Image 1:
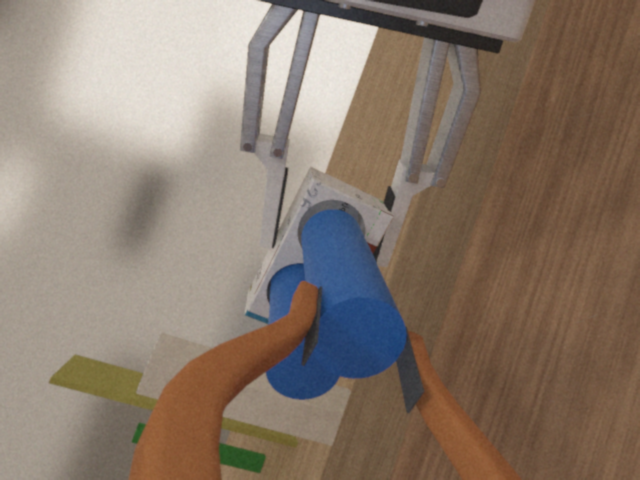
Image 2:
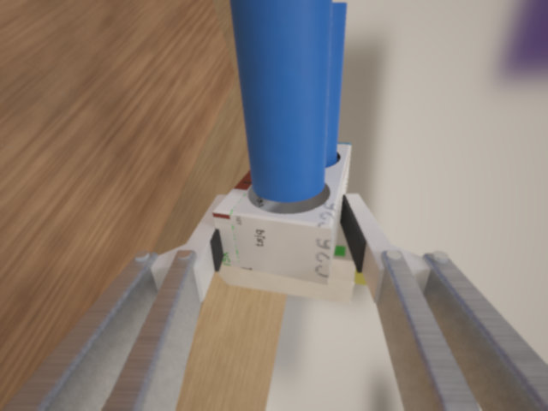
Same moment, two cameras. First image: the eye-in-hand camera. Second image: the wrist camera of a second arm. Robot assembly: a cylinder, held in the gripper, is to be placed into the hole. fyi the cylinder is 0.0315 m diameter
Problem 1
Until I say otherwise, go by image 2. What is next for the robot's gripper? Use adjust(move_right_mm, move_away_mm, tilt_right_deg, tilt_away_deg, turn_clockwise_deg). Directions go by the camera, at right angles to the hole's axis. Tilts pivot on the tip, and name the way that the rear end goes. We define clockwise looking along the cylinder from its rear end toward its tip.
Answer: adjust(0.1, -2.1, 0, 0, 0)
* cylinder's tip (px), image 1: (331, 238)
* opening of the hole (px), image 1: (331, 232)
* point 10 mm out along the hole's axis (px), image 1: (333, 239)
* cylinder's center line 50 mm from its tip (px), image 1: (343, 281)
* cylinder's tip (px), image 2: (288, 183)
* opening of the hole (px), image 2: (288, 191)
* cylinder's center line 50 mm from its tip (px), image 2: (282, 52)
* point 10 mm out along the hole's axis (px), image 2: (287, 170)
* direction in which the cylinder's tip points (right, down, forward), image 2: [0.06, 0.84, 0.54]
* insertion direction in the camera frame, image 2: [0.06, 0.84, 0.54]
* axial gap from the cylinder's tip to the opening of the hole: 2.7 mm
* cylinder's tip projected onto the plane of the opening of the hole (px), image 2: (288, 188)
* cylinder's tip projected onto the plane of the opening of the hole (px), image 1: (331, 236)
